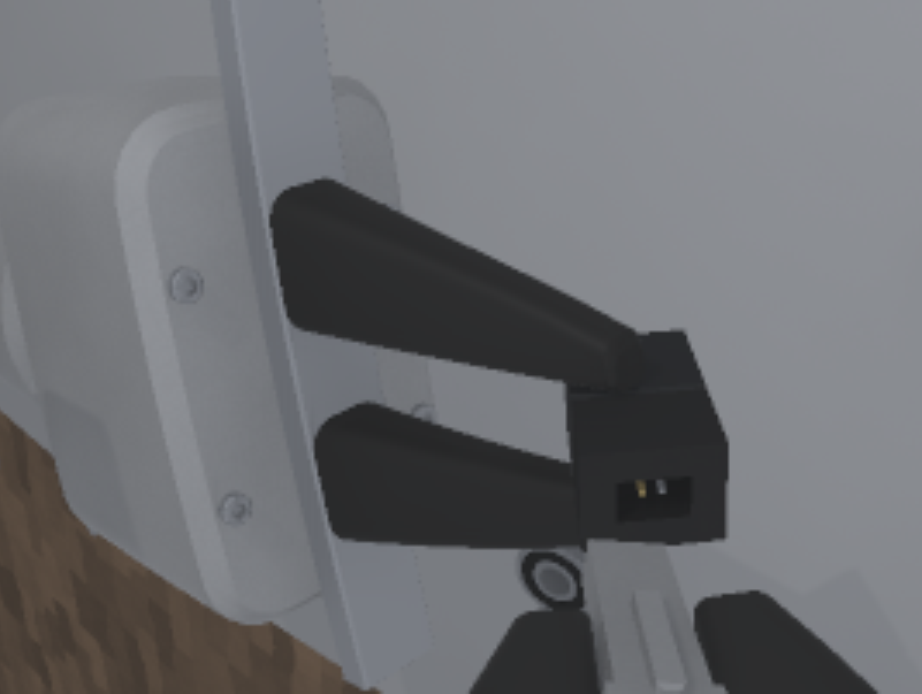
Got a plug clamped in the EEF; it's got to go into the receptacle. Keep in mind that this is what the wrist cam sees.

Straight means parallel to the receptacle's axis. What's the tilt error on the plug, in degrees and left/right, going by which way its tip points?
1.9° left
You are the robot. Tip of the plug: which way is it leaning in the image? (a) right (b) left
b
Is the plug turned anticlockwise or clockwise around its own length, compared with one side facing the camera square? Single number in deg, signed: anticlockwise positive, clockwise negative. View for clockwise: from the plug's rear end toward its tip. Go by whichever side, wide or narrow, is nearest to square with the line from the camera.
-19.7
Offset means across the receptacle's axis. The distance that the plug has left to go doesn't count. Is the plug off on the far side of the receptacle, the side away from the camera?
No
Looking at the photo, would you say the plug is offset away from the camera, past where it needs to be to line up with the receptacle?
No
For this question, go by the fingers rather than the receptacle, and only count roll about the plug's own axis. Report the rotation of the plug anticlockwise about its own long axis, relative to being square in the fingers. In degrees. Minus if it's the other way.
-9.9
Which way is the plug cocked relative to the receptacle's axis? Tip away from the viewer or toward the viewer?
away
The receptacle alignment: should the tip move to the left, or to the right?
right
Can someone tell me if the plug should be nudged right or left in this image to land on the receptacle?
It should be nudged right.
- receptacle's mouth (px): (654, 500)
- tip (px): (622, 561)
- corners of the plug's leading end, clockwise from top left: (588, 537), (664, 542), (656, 583), (581, 579)
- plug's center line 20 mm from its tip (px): (649, 669)
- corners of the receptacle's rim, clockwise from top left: (616, 483), (691, 476), (691, 516), (616, 522)
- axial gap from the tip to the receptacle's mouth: 1.06 cm
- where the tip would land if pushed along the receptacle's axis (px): (612, 501)
